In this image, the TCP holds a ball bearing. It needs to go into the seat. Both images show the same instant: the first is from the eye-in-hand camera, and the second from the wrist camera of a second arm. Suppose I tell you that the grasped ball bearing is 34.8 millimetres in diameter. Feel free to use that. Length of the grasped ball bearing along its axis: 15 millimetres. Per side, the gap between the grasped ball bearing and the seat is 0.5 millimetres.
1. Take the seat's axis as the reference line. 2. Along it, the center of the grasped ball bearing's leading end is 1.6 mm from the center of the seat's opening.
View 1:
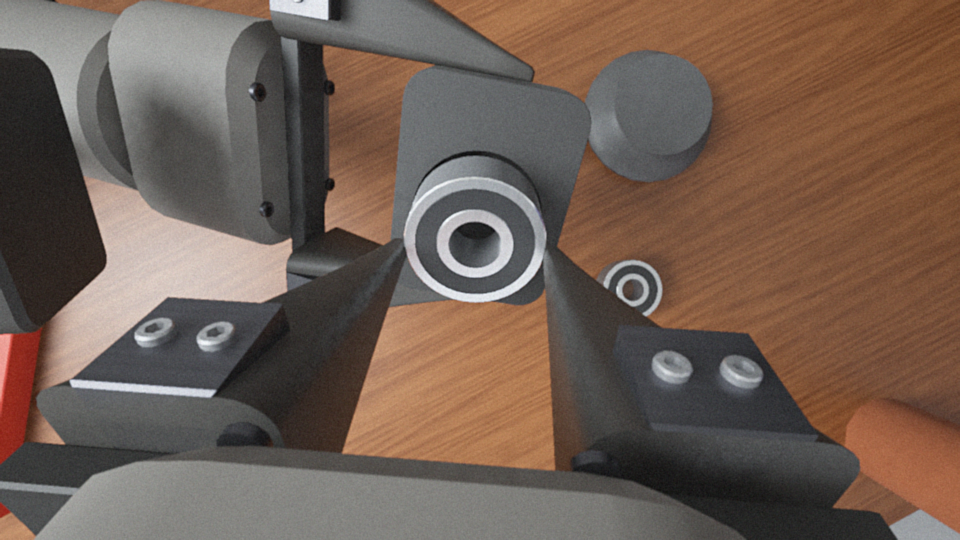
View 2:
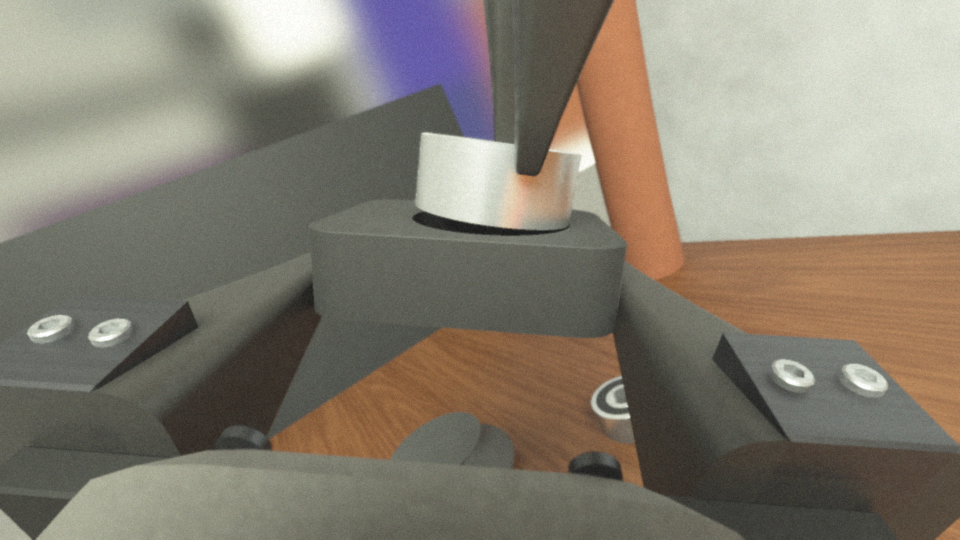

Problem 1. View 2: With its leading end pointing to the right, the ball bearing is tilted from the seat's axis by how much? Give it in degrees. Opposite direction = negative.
-4.9
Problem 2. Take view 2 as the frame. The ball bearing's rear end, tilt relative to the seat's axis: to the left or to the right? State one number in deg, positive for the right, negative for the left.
+4.9
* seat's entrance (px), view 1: (477, 215)
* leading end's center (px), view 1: (476, 218)
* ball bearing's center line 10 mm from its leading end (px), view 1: (475, 235)
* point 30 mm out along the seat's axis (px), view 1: (474, 264)
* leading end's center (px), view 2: (492, 212)
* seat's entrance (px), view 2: (490, 219)
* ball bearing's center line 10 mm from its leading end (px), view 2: (498, 167)
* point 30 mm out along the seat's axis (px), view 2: (498, 77)
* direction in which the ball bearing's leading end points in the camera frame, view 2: [-0.13, 0.95, 0.28]
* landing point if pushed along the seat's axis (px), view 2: (491, 219)
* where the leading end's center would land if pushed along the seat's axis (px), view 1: (476, 216)
